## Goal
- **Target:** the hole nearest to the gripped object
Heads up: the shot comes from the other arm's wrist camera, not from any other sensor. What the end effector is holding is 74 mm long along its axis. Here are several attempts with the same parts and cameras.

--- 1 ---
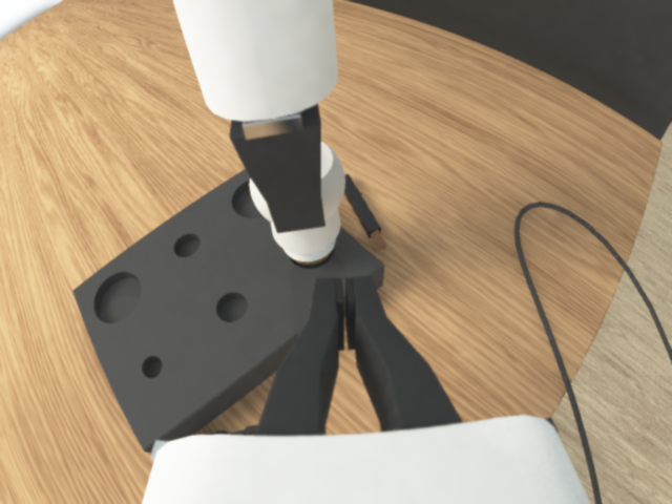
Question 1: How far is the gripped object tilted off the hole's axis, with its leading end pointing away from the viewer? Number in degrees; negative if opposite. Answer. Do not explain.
0
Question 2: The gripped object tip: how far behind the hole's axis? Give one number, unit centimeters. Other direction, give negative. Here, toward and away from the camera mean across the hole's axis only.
0.0
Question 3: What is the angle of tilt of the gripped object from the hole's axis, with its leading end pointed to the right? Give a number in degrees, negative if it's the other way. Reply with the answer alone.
0
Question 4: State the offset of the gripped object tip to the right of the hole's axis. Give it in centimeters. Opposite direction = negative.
0.0
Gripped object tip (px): [310, 246]
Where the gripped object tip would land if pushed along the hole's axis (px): [311, 248]
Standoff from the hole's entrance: 0.2 cm

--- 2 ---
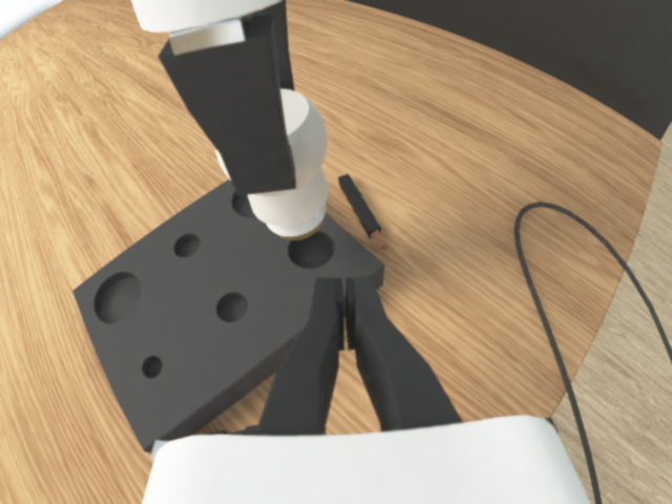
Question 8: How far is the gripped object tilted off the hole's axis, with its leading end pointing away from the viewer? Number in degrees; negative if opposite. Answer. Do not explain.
1
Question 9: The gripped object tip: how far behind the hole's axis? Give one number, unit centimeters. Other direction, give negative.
-0.5
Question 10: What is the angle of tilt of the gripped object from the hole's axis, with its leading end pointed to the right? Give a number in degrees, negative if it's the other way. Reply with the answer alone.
4
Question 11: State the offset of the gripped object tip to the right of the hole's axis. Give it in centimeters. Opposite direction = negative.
-0.4
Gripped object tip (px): [298, 220]
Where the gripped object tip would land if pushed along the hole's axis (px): [306, 256]
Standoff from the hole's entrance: 3.7 cm

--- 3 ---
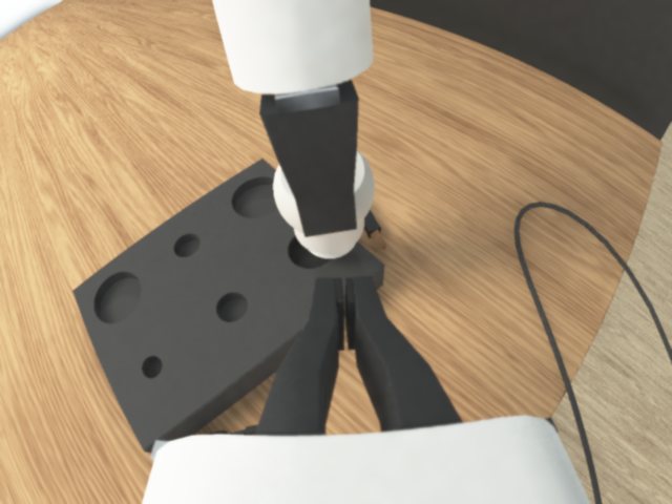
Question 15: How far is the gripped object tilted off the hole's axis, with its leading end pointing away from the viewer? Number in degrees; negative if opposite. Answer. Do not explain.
10
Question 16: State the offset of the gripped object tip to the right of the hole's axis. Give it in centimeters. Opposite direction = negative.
1.4
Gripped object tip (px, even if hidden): [331, 238]
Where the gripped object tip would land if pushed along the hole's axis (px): [331, 245]
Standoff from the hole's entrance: 0.7 cm

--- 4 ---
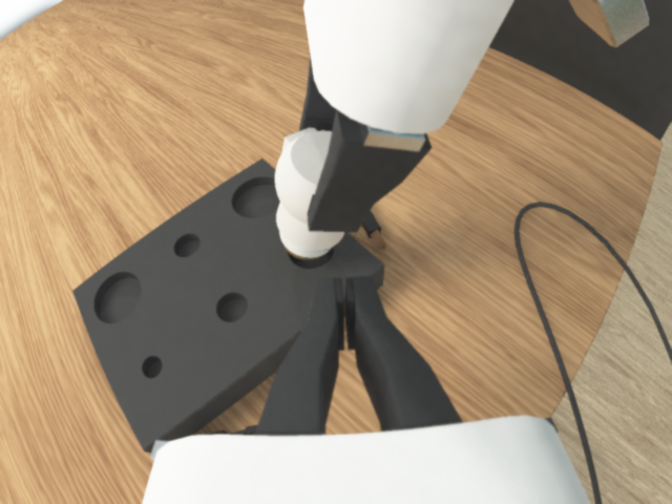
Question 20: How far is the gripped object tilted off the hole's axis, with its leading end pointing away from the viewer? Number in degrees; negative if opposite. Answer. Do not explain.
6
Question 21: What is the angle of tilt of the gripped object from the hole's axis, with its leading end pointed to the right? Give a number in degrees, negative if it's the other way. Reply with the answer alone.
-16
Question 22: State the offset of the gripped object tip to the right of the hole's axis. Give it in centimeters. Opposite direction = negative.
-0.3
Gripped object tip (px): [305, 240]
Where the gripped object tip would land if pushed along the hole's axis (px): [307, 248]
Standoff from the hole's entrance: 0.9 cm
